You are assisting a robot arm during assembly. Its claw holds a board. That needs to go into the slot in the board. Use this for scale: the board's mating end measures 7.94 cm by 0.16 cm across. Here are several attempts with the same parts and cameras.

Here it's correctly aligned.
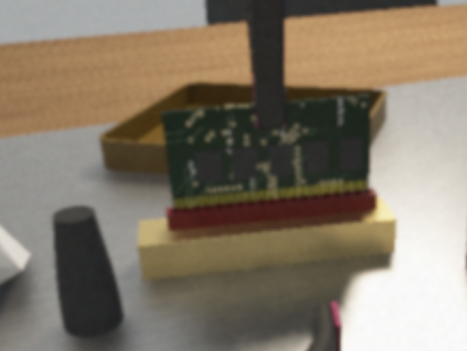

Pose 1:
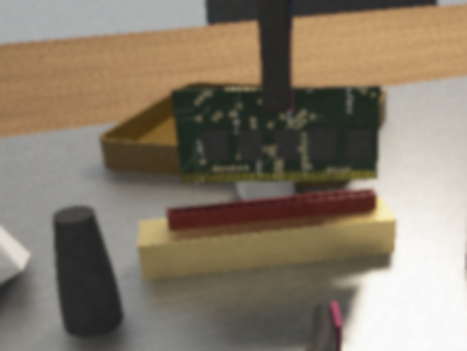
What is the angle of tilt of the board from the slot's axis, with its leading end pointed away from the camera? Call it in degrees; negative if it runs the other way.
3
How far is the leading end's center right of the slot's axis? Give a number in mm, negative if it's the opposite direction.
3
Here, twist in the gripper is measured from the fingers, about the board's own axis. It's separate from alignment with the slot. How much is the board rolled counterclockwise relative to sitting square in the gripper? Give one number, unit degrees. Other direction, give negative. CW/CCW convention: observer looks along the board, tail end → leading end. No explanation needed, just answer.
2
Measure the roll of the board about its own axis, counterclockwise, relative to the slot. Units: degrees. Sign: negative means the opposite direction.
-11
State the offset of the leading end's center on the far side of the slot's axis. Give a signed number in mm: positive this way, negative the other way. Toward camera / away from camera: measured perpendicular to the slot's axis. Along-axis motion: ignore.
6

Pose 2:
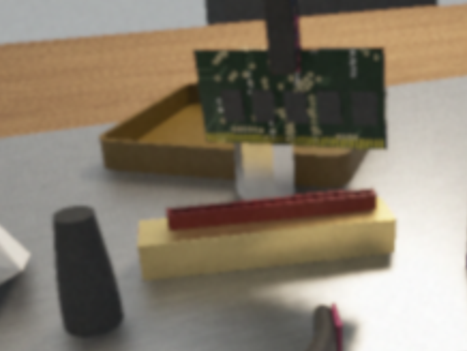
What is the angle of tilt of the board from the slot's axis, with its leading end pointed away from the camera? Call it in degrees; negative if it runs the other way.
-1
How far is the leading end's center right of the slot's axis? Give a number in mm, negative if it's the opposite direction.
9
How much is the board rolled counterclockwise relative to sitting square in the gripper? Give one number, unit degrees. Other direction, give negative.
-14
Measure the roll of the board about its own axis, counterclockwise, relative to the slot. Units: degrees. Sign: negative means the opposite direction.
-32
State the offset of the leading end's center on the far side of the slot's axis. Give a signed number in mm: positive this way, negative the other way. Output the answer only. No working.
12

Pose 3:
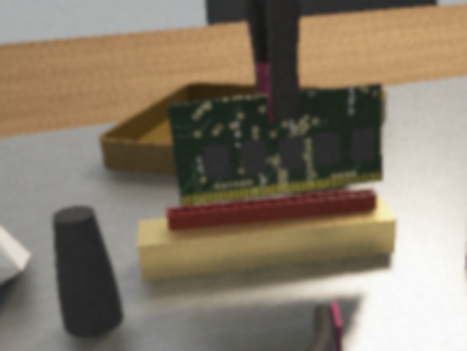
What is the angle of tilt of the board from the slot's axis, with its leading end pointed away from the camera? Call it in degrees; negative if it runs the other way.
-2
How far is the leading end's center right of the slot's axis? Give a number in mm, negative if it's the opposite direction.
4
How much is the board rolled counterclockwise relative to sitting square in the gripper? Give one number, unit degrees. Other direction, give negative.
-20
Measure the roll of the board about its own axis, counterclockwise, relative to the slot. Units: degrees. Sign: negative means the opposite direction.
1
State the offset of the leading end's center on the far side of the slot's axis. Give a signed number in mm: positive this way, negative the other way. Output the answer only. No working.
-7

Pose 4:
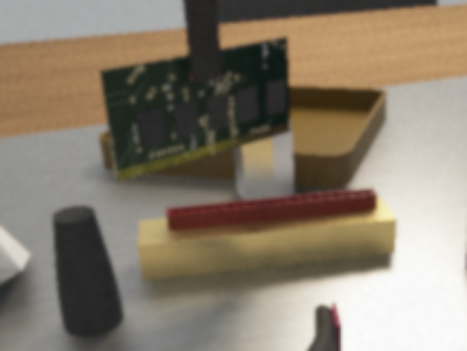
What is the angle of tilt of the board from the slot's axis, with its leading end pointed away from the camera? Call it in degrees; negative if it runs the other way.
0
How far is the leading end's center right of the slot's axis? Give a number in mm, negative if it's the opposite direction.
-23
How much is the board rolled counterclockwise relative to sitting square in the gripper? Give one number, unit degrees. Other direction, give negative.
31
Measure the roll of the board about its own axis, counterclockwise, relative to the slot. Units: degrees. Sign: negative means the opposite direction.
31
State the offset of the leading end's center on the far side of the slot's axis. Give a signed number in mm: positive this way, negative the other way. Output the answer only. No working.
-2

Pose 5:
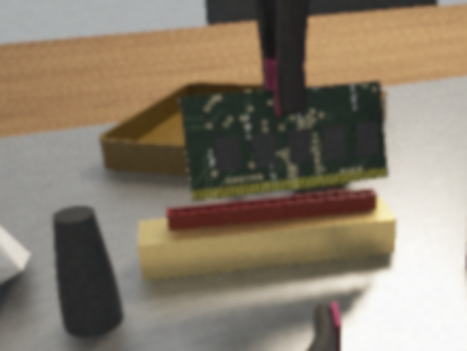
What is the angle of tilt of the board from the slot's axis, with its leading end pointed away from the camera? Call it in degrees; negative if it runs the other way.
-19
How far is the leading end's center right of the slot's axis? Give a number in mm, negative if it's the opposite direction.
8
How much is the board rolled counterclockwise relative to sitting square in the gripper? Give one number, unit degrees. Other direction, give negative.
-16
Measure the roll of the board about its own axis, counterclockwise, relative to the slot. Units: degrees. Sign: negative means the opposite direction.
7
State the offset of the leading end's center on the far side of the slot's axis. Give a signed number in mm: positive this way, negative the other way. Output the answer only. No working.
-6

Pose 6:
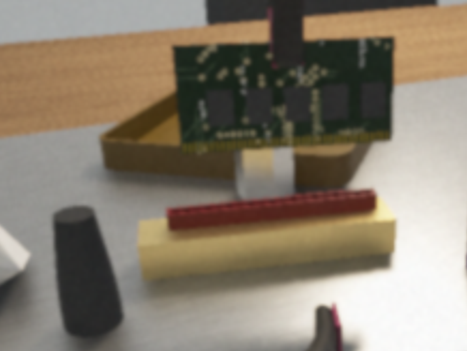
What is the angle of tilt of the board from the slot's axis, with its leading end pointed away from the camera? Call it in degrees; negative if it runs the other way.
-5
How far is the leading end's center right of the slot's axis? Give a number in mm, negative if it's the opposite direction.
7
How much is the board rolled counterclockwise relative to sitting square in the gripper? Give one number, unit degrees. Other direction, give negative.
-2
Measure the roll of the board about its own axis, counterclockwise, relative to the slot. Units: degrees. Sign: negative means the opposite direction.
-2
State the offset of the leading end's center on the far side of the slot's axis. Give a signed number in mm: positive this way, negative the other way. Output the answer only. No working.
-8

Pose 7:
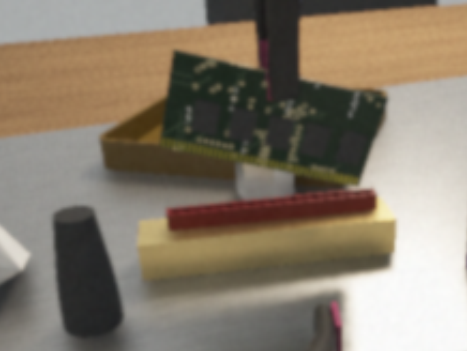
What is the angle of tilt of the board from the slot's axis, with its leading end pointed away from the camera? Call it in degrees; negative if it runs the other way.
9
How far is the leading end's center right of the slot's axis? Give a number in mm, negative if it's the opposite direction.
-4
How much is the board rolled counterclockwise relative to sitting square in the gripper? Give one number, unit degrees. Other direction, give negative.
-19
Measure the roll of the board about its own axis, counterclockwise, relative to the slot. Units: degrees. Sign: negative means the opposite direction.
-8
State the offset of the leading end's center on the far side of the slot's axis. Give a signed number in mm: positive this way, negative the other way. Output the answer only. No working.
-1
